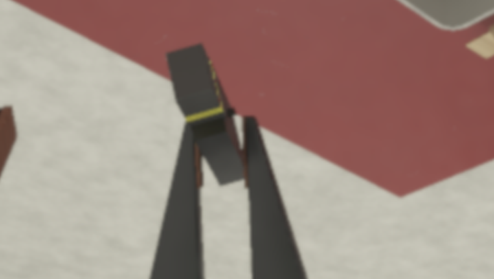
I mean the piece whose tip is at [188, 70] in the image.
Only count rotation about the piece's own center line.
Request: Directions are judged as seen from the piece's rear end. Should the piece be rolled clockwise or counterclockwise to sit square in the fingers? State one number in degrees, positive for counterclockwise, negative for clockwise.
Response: +16.7
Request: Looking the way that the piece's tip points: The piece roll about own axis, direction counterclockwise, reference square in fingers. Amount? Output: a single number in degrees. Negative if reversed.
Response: -16.7
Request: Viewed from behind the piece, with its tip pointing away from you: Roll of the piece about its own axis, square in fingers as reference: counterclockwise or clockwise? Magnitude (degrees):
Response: Clockwise, 16.7°
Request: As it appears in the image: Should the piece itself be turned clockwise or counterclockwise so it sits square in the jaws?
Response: Clockwise
